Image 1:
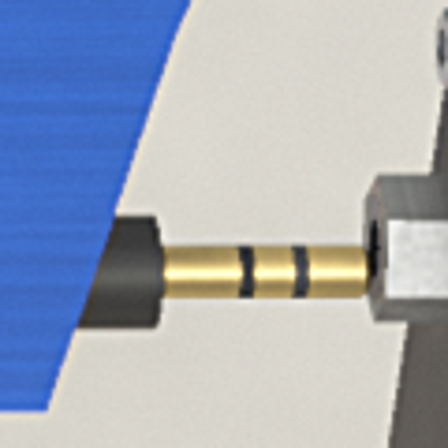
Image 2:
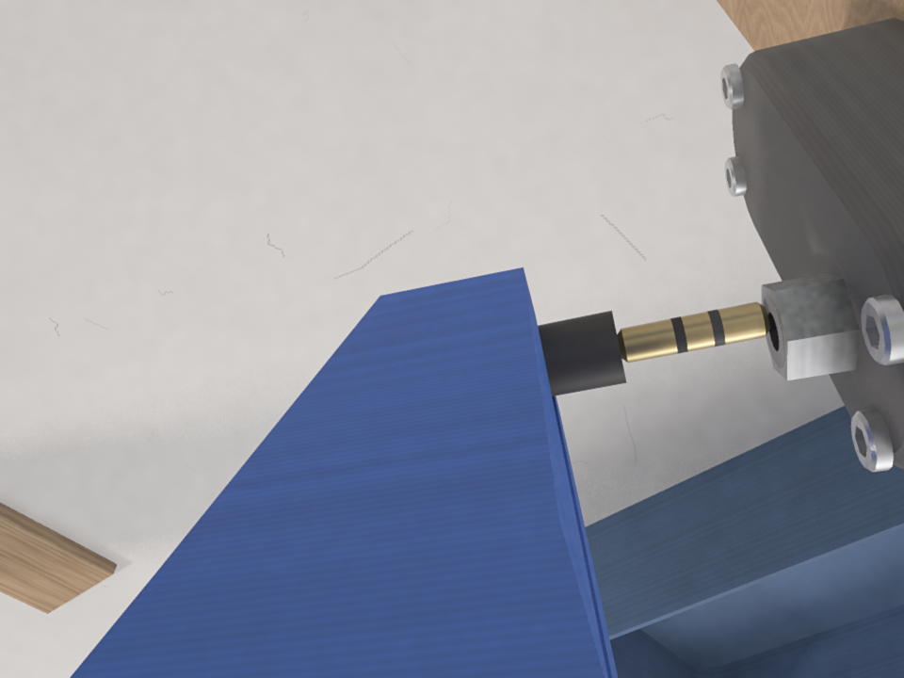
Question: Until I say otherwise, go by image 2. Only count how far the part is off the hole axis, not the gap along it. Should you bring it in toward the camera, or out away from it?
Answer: In toward the camera
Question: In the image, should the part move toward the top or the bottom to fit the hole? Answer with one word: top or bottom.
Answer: bottom
